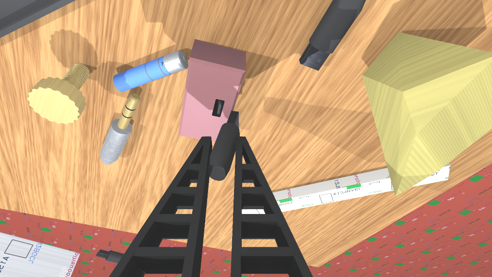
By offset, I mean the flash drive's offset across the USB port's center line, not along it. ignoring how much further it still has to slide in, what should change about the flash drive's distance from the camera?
make it closer

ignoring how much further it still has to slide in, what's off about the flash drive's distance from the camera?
it's too far

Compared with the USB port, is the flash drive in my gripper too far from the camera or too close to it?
It's too far from the camera.

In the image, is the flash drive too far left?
No

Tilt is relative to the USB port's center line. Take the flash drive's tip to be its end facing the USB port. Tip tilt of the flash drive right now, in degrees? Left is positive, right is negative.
-11°

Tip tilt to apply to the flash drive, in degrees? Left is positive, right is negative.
+11°

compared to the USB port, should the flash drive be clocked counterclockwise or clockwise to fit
clockwise

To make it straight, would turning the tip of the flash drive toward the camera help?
Yes

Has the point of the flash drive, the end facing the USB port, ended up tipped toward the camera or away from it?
Away from it

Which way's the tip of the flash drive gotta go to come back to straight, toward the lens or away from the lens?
Toward
